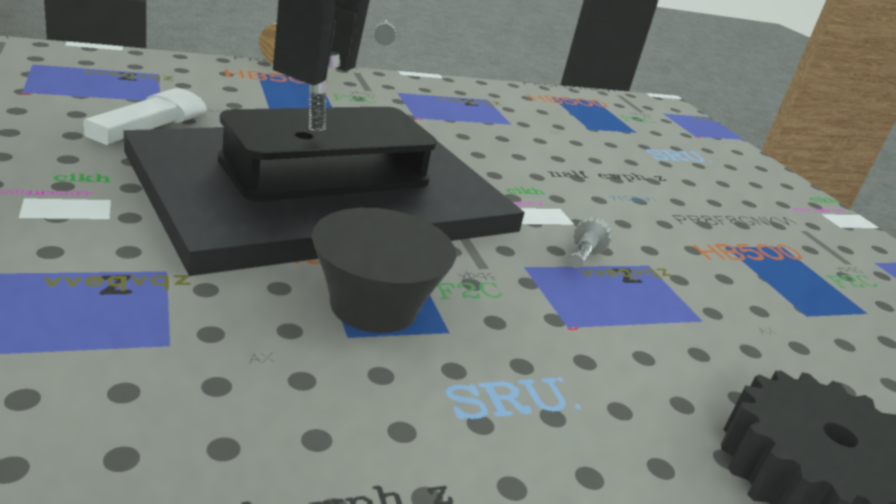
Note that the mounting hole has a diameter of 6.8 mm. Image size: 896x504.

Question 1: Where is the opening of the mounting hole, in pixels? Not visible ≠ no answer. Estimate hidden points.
(304, 135)
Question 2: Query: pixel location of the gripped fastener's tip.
(317, 129)
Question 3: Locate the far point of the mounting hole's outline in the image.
(304, 132)
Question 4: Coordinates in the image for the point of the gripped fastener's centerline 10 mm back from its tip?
(317, 101)
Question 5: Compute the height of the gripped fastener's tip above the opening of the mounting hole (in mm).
3.9
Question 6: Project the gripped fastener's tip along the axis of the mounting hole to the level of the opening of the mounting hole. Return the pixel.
(316, 139)
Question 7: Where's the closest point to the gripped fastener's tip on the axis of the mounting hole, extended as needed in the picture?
(305, 125)
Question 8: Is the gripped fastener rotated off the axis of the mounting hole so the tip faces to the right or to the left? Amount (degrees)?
6 degrees right
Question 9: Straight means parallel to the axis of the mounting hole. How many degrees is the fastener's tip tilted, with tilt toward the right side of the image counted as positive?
6°
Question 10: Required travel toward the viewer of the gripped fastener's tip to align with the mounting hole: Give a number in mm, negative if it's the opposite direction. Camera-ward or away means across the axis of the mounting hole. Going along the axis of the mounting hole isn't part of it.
-2.0
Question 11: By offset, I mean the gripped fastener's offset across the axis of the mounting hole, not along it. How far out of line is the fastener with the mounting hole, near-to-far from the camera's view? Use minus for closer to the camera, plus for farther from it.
-2.0 mm
